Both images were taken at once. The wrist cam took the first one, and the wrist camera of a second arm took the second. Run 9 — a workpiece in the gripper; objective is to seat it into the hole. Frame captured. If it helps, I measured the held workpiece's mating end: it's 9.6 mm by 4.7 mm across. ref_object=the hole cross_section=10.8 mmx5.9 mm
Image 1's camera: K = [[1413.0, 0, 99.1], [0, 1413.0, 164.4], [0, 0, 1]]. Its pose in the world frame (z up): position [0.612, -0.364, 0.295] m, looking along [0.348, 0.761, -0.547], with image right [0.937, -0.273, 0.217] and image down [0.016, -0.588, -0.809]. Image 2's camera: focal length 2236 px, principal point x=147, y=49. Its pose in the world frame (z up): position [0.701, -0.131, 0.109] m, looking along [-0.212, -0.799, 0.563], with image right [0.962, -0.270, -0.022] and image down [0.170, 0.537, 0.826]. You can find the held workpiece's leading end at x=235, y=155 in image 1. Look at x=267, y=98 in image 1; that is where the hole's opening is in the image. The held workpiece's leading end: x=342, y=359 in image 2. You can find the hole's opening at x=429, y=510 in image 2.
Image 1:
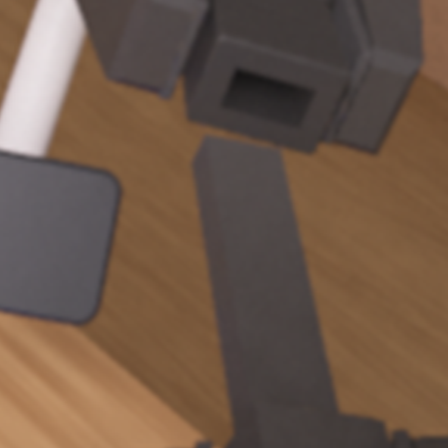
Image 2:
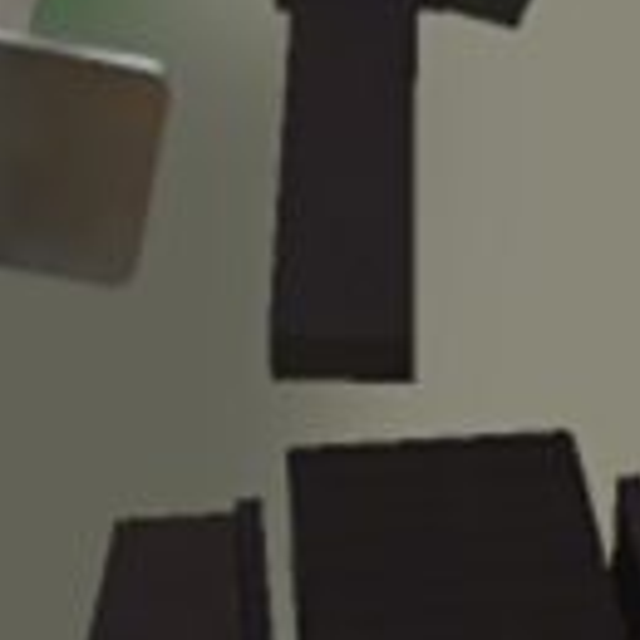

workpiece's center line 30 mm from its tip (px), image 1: x=274, y=356
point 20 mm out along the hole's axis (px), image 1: x=286, y=185
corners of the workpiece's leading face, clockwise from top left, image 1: x=205, y=133, x=280, y=149, x=265, y=176, x=191, y=162
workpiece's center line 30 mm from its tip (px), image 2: x=353, y=49
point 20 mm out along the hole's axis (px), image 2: x=394, y=306
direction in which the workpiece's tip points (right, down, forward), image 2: [-0.09, 0.68, -0.73]
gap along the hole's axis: 12 mm
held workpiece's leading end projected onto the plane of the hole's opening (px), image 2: x=358, y=482
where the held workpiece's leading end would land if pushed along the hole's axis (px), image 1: x=228, y=107
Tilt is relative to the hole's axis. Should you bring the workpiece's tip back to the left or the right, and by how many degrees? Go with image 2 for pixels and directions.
The right, 8°
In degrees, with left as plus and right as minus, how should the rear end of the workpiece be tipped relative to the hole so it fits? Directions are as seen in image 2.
+8°
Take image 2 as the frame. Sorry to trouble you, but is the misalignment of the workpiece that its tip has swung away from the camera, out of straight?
Yes
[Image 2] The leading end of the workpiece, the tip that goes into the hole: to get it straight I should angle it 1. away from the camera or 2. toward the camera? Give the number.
2
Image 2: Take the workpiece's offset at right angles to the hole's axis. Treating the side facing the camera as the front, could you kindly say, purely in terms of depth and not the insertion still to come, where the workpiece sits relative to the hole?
In front of it
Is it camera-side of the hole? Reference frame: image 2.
Yes.
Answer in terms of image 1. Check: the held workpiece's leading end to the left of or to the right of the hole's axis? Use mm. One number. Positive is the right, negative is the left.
-5
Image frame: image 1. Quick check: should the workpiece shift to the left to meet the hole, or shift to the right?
It should shift to the right.
